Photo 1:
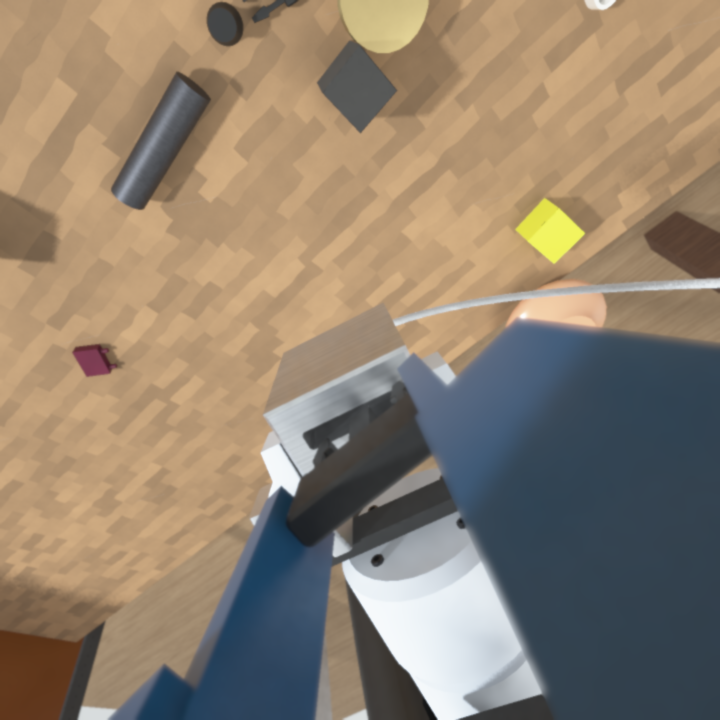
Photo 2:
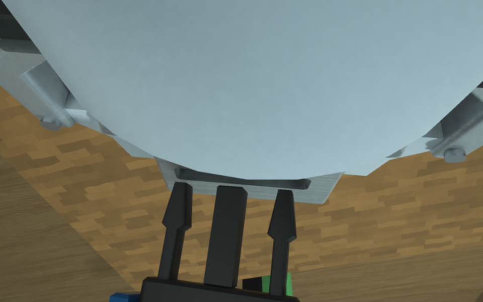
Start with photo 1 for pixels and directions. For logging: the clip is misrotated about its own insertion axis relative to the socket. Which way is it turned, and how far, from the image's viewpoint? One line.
counterclockwise 12 degrees
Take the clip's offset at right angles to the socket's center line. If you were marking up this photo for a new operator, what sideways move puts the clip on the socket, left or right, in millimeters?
Left, 2.2 mm
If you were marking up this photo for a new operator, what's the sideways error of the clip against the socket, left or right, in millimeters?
Right, 2.2 mm
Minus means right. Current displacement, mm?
-2.2 mm
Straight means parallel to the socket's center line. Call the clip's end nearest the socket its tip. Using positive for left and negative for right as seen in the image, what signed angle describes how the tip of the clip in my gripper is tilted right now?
-2°
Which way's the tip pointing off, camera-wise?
Away from the camera.
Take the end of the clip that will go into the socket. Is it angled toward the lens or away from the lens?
Away from the lens
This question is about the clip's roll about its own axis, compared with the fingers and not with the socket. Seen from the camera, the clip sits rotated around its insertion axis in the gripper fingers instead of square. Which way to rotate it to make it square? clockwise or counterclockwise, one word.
counterclockwise
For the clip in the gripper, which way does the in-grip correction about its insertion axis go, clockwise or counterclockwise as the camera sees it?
counterclockwise
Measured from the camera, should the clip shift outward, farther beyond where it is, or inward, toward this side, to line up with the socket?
Outward
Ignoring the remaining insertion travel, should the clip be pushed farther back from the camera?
Yes.
